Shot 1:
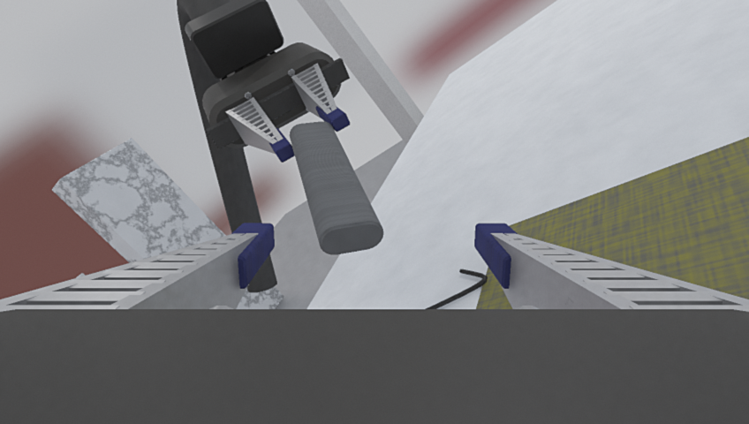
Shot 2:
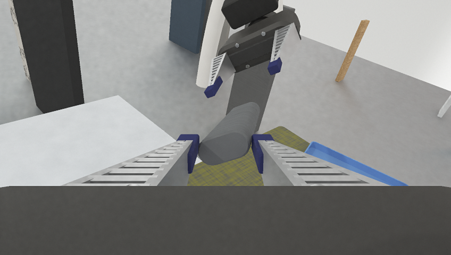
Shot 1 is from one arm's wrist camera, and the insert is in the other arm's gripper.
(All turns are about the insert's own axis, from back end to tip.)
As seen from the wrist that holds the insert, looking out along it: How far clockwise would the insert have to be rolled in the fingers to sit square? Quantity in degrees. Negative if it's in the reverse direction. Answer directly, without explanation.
20

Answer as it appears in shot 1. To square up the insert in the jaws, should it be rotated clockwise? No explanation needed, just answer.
no

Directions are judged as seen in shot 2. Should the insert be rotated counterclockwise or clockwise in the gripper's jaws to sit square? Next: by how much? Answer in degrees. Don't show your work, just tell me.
clockwise, 20°

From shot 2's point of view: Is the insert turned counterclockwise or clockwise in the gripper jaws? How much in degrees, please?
counterclockwise, 20°

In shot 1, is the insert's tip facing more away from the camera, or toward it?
toward
